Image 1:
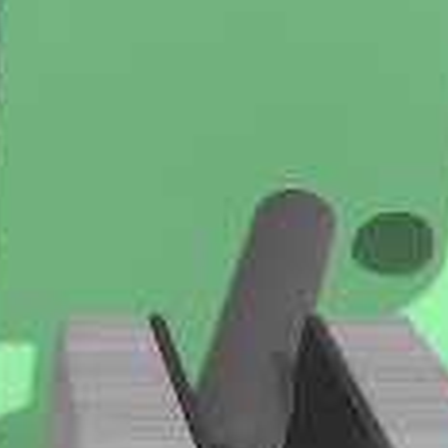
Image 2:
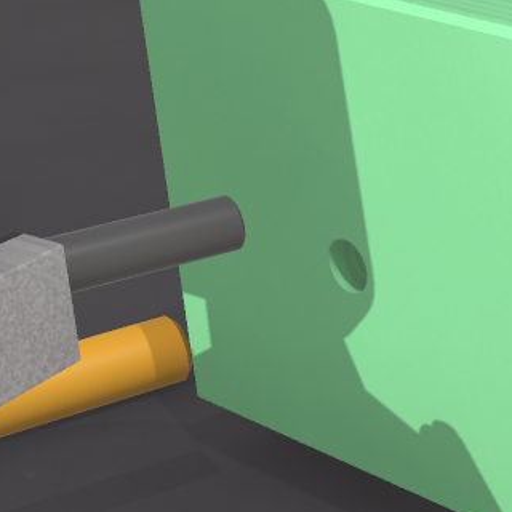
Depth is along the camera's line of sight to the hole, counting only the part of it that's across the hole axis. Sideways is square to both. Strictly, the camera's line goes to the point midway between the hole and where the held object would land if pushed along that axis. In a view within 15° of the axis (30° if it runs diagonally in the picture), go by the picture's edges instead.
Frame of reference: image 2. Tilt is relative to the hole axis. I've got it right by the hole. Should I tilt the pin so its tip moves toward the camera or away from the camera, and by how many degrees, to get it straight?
Tip away from the camera, 11°
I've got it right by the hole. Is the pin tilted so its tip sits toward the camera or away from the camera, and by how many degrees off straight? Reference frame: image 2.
Tip toward the camera, 11°
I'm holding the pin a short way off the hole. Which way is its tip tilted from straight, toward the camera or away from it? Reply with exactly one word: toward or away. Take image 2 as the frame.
toward
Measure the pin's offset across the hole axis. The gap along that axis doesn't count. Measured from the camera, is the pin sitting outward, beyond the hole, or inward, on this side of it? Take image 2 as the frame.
Outward
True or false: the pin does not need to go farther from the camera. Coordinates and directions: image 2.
True
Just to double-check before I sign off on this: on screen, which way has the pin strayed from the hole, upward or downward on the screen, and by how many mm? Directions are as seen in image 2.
Upward, 10.2 mm
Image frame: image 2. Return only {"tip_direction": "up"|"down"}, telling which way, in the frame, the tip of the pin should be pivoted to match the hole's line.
{"tip_direction": "up"}
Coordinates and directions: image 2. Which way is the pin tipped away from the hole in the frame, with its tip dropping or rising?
dropping
